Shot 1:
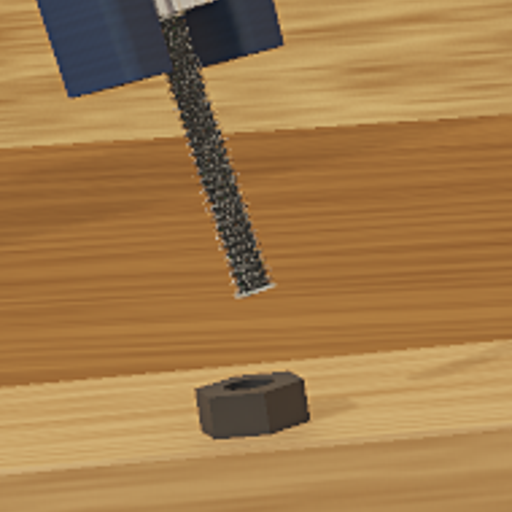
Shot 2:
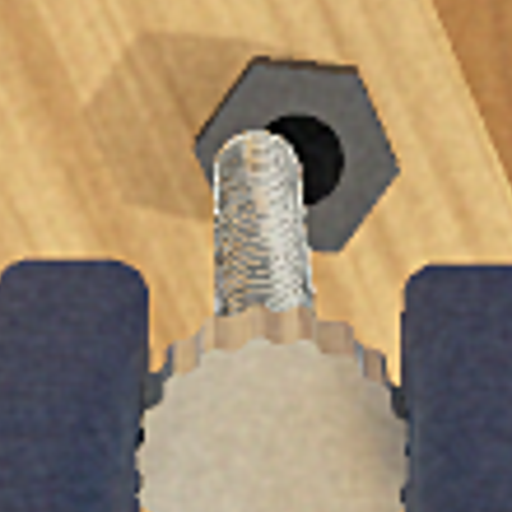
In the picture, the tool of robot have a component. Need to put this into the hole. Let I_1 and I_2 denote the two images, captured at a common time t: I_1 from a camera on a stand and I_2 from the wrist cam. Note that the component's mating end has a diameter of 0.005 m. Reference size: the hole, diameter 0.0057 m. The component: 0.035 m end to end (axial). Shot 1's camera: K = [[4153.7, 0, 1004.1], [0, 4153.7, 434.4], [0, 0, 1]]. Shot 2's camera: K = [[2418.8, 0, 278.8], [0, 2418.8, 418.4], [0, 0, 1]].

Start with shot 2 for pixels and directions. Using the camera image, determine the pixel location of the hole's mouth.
[297, 160]
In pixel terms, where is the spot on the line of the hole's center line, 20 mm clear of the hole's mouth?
[303, 220]
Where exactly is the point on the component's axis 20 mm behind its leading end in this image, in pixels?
[264, 318]
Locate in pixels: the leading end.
[256, 171]
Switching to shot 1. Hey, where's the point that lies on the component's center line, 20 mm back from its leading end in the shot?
[198, 119]
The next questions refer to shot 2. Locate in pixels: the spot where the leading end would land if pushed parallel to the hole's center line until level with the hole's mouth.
[256, 145]
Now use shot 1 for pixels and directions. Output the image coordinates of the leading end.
[256, 293]
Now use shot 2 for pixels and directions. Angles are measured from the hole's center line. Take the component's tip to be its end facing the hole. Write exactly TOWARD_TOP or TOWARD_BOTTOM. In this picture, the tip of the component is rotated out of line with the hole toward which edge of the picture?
TOWARD_TOP
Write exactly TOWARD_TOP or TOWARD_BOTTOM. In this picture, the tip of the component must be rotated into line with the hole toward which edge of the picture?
TOWARD_BOTTOM
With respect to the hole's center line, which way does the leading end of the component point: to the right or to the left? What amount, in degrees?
1.1° left
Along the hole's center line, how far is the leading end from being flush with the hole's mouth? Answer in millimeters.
9.7 mm
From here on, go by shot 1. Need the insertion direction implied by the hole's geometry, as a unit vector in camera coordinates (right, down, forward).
[0.11, 0.97, 0.22]
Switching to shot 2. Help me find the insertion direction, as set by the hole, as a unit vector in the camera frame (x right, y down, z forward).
[-0.01, -0.26, 0.97]
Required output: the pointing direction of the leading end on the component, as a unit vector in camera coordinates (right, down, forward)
[-0.03, -0.45, 0.89]
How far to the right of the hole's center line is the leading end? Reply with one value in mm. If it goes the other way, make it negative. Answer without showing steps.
-2.4
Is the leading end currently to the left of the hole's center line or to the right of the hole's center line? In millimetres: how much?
2.4 mm left
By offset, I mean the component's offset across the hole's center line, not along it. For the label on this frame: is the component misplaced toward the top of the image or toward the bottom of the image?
Top
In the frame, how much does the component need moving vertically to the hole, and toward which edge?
0.9 mm, toward the bottom edge
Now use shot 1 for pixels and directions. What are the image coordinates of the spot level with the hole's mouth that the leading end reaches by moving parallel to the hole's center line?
[269, 378]
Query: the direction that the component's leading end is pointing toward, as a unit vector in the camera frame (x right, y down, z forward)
[0.29, 0.95, 0.13]
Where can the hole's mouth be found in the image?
[249, 384]
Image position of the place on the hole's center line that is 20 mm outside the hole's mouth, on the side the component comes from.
[221, 206]
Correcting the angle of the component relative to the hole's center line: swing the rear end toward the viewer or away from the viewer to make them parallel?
Toward
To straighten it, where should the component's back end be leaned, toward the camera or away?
It should be leaned toward the camera.
